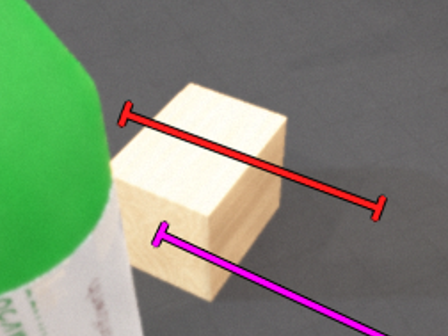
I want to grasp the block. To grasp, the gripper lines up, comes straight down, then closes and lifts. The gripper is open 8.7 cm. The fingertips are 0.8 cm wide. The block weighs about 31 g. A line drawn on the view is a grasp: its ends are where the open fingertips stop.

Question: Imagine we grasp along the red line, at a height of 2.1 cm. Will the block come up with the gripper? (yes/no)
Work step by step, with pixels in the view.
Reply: Open fingertips: (125, 114) and (378, 208)
Way in: clear.
The fingers overlap it by 1.6 cm from their tips.
Width at the pads: 3.2 cm
Once gripped, the pads press on it head-on.
Weight: about 31 g
Center of mass: (200, 190), 1.7 cm horizontally from the middle of where it's gripped
The pads can hold that.
Answer: yes
